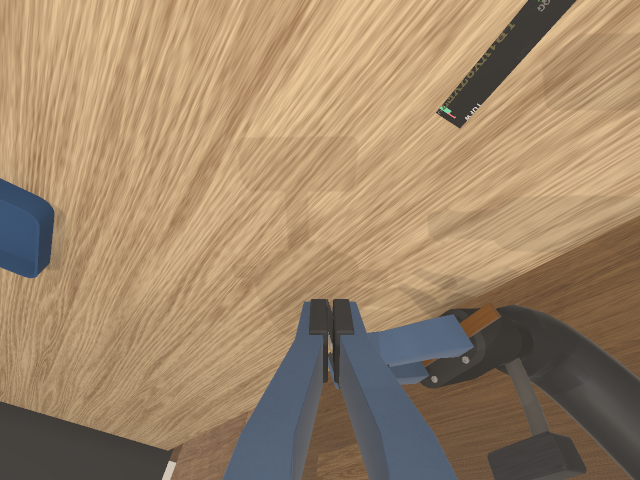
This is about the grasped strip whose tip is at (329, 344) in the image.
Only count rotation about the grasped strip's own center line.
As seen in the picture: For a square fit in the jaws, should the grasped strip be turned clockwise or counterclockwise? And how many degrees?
clockwise, 15.4°
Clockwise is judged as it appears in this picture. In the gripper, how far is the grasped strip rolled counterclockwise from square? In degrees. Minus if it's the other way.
+15.4
